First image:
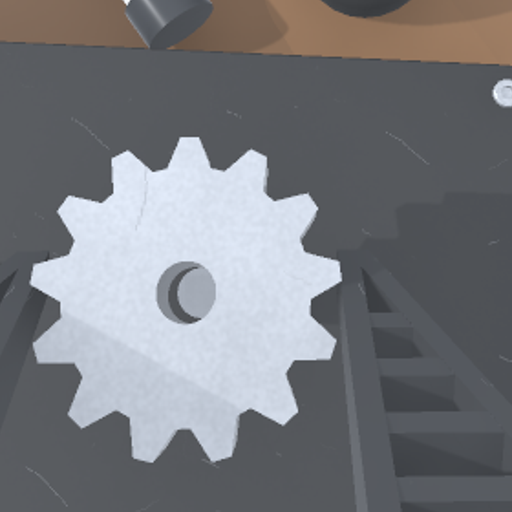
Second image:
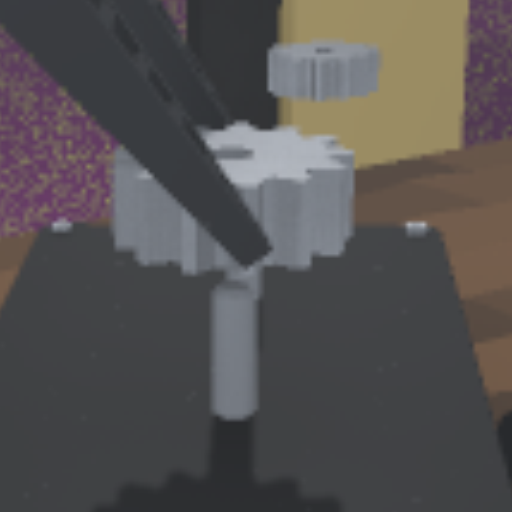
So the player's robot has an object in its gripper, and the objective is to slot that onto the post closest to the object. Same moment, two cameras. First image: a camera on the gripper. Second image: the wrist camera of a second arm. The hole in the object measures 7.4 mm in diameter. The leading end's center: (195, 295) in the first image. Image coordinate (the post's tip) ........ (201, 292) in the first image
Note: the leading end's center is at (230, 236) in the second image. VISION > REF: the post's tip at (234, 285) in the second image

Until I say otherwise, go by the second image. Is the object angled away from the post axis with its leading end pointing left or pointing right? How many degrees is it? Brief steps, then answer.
Leading end at (230, 236)
10 mm back along its center line: (230, 177)
If it were straight, that would be at (231, 177)
The difference has a component of 0.1 px left
At about 6.27 px/mm, that's 0.1 / 6.27 = 0.0 mm
Its tail end leans asin(0.0 / 10) = 0° that way
Final answer: 0 deg
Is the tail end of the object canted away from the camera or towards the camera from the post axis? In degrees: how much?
Towards, 1 deg
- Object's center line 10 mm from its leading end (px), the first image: (188, 293)
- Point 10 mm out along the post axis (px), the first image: (194, 290)
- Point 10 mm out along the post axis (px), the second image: (234, 227)
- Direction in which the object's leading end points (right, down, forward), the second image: [0.06, 0.94, 0.34]
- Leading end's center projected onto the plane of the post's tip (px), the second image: (230, 285)
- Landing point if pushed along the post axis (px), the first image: (200, 297)
